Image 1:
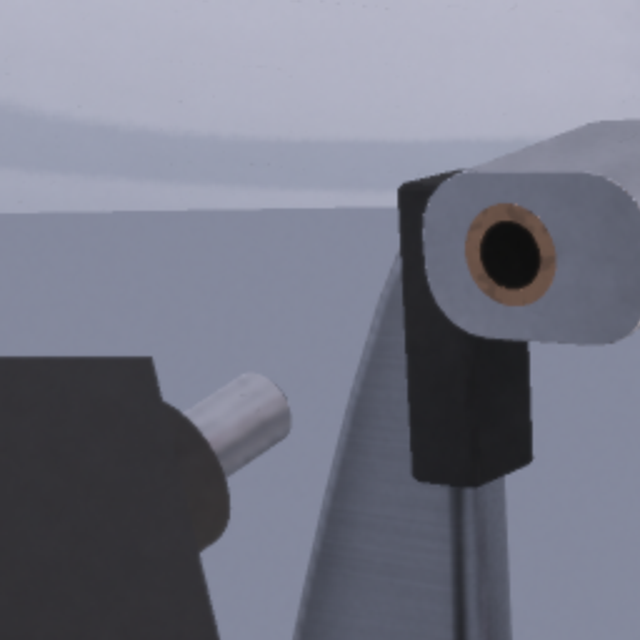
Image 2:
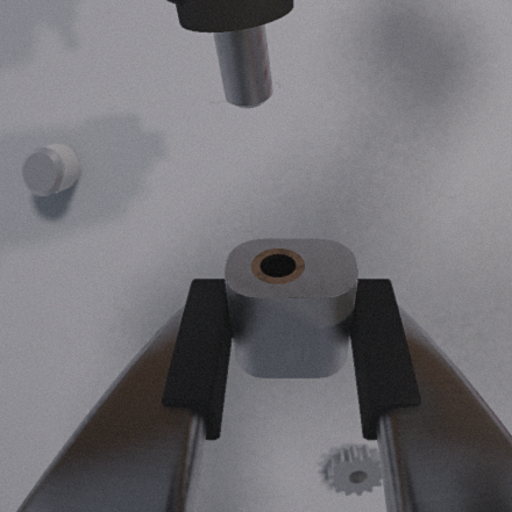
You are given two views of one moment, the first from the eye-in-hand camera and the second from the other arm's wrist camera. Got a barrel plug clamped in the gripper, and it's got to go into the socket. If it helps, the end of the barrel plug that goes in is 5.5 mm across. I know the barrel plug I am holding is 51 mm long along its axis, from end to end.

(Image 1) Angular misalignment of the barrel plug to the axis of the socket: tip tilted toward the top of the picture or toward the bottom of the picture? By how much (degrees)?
up, 7°
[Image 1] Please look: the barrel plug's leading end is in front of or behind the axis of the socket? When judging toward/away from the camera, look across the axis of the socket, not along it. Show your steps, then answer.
Image 1: tip at (269, 402), socket at (510, 255)
Image 2: tip at (250, 99), socket at (277, 265)
Let g be the gap along the axis, d the offset away from image 1's camera, and s the offset downward in image 1
s ≈ 2.6 mm
In image 1 it looks 19.6 mm out along the axis: 0.57 g + 0.82 d - 0.01 s = 19.6
In image 2 it looks 18.9 mm out along the axis: 0.75 g - 0.23 d - 0.62 s = 18.9
Solving: g = 28.6 mm, d = 4.1 mm
Answer: behind
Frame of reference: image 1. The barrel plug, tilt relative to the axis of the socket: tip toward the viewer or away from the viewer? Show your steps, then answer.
If it were straight, the barrel plug would be seen about 42° from end-on
It's seen about 51° from end-on
Its rear end leans 51 - 42 = 9° away from the viewer, so its tip points toward the viewer
Answer: toward
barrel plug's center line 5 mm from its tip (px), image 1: (223, 433)
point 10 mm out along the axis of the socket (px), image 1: (440, 286)
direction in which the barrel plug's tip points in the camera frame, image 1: [0.69, -0.46, 0.56]
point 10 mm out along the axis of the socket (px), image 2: (276, 213)
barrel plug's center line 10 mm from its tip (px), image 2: (237, 19)
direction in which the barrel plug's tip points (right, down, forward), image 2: [0.08, 0.67, 0.74]
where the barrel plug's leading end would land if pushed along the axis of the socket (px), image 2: (260, 282)
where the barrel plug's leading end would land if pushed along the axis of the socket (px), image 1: (486, 301)
